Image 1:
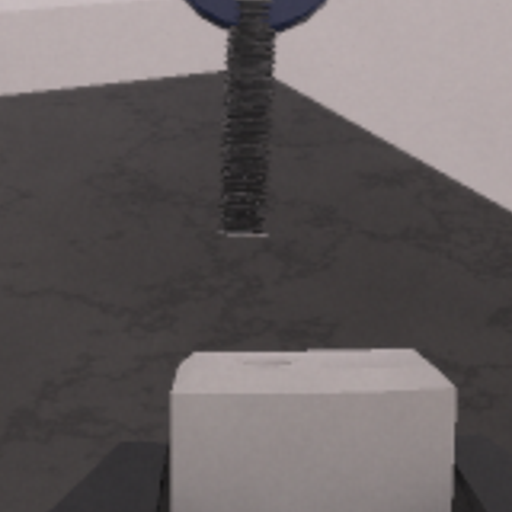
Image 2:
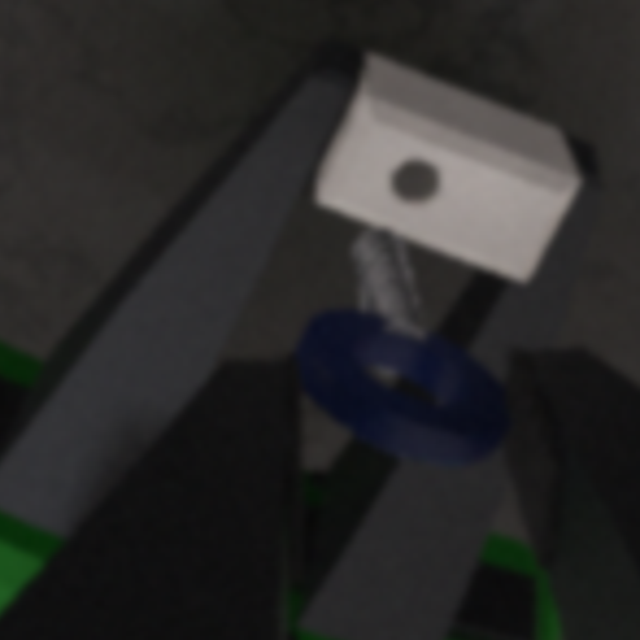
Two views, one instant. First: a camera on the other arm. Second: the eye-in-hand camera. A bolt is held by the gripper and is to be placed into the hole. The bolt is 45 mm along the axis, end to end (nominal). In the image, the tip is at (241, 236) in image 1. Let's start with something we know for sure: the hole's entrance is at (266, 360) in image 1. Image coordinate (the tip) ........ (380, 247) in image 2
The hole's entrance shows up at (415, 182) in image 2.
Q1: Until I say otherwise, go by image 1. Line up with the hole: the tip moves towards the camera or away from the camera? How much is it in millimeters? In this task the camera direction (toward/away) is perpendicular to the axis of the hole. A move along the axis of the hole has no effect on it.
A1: 4.3 mm away

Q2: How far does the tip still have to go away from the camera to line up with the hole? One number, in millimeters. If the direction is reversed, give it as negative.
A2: 4.3

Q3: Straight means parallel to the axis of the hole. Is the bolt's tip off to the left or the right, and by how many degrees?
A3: The left, 2.7°

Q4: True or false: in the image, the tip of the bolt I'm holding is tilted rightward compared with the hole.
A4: False
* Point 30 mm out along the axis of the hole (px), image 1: (267, 106)
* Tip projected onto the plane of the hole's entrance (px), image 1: (240, 367)
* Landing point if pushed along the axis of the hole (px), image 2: (380, 201)
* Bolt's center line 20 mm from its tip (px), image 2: (392, 320)
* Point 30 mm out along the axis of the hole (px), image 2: (422, 284)

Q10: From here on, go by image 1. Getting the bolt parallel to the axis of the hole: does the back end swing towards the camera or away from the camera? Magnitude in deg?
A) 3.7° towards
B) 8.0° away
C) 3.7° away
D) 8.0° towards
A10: A

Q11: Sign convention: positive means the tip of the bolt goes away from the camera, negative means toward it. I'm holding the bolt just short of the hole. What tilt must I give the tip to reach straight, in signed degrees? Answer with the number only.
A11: 3.7
